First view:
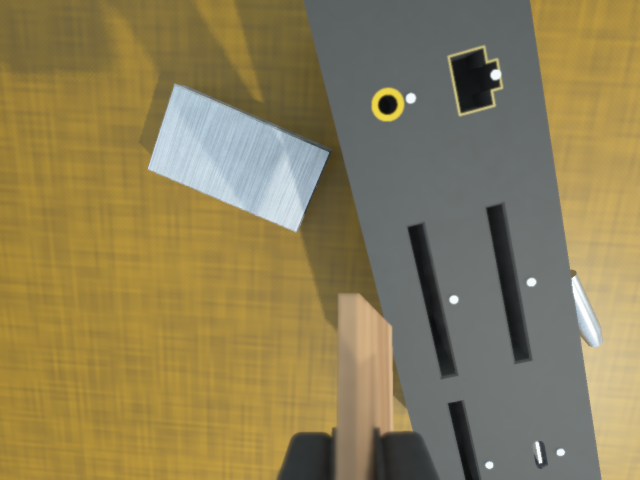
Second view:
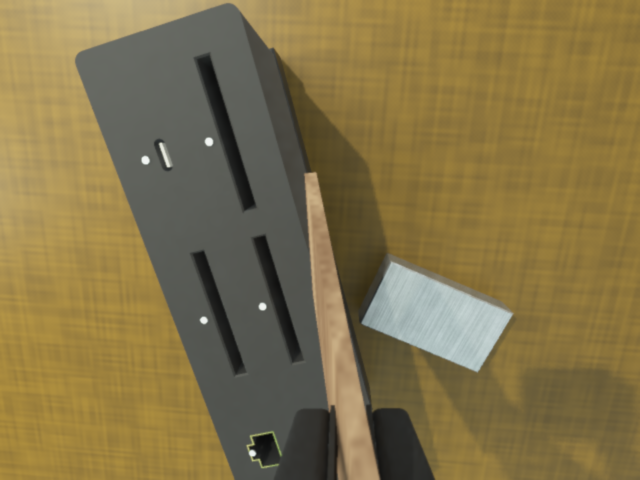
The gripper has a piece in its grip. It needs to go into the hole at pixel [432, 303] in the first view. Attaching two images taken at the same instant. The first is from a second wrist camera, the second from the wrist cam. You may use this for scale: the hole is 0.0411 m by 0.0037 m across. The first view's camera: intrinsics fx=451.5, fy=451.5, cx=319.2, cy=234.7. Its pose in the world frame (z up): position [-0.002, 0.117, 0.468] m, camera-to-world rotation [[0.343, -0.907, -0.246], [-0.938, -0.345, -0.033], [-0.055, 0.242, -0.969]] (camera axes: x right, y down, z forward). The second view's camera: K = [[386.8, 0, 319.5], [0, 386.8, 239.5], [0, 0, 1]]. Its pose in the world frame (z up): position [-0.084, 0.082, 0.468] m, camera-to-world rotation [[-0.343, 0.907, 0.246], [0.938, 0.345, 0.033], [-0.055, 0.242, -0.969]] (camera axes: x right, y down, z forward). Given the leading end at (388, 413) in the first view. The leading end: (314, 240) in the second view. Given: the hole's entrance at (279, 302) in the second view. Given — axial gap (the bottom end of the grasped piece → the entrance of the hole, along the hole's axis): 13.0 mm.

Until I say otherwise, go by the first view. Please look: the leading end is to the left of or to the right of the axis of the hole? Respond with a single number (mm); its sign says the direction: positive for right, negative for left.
-17.3
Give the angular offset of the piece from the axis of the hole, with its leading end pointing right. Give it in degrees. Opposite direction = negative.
1
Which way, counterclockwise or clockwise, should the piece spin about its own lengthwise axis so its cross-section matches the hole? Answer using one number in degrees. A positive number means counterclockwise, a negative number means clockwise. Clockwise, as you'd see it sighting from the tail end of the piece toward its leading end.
12
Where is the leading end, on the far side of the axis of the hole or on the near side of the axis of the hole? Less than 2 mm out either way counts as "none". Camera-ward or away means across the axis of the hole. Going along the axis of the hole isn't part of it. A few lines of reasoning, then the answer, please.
The first view: leading end at (388, 413), hole at (432, 303)
The second view: leading end at (314, 240), hole at (279, 302)
Let g be the gap along the axis, d the offset away from the first view's camera, and s the offset to the right in the first view
s ≈ -17.3 mm
In the first view it looks 18.8 mm out along the axis: 0.42 g + 0.89 d + 0.16 s = 18.8
In the second view it looks -17.1 mm out along the axis: 0.42 g - 0.71 d + 0.56 s = -17.1
Solving: g = 13.0 mm, d = 18.1 mm
Final answer: far side
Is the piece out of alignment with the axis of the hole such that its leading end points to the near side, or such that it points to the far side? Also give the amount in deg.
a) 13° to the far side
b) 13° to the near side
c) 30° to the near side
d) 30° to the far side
d
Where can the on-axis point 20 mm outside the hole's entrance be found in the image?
(451, 341)
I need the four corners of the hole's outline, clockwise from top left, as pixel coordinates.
(407, 227), (422, 223), (456, 374), (441, 377)
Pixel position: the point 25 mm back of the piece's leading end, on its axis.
(378, 429)
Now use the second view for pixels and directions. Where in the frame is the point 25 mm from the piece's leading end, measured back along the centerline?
(327, 324)
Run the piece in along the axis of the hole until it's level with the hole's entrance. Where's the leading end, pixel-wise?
(317, 229)
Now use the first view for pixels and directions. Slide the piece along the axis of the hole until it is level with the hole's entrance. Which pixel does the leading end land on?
(383, 382)
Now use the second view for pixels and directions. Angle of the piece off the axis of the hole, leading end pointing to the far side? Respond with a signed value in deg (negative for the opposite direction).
-24
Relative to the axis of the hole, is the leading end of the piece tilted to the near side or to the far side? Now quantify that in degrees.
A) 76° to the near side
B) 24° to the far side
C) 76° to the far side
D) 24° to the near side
D
